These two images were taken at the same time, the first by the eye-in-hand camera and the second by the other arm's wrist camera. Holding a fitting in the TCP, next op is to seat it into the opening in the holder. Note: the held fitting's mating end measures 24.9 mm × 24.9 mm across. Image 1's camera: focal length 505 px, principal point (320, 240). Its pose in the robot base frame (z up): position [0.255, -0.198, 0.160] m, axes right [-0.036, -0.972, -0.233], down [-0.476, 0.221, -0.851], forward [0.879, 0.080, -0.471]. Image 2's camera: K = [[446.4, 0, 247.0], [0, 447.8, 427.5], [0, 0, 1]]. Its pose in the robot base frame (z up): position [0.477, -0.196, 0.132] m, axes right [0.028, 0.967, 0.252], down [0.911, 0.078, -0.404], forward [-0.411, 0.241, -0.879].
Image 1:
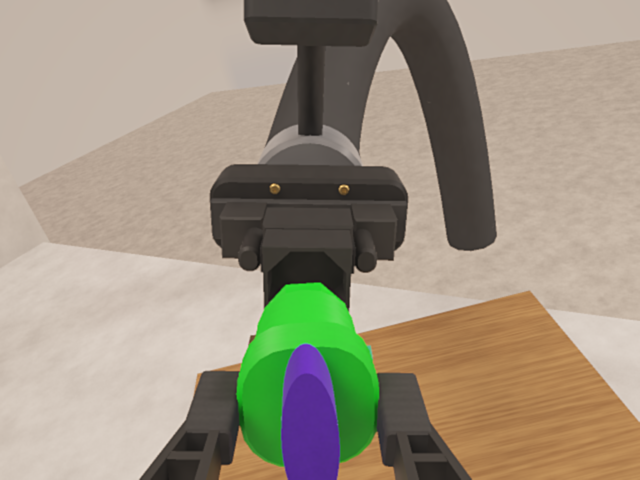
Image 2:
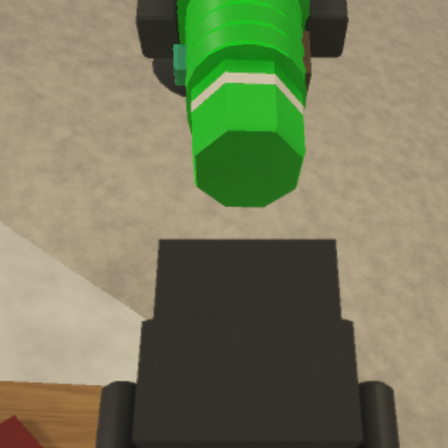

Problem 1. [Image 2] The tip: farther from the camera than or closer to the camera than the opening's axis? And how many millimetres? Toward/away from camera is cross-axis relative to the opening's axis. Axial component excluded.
Closer, 3.5 mm
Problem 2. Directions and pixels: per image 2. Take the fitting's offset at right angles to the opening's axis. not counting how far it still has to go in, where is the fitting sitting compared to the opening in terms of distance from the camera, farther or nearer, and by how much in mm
nearer, 3.5 mm
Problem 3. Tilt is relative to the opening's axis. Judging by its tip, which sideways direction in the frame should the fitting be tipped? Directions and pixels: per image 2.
Left
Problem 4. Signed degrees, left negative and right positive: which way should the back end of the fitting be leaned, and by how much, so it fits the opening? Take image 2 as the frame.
+2°
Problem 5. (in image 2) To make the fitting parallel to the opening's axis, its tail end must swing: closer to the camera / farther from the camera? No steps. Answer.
Farther
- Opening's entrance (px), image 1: (306, 287)
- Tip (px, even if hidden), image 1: (305, 320)
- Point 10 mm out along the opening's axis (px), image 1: (306, 300)
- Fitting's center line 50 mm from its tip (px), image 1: (309, 411)
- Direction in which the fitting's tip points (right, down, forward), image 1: [-0.04, -0.24, 0.97]
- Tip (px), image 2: (247, 173)
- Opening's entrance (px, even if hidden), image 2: (247, 290)
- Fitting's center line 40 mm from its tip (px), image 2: (242, 26)
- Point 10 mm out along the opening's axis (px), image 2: (247, 252)
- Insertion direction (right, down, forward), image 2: [0.00, 0.95, -0.31]
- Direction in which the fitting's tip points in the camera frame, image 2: [0.03, 0.99, -0.17]
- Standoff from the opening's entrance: 28.9 mm
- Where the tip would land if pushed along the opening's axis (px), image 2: (248, 280)
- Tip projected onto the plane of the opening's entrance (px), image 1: (306, 278)
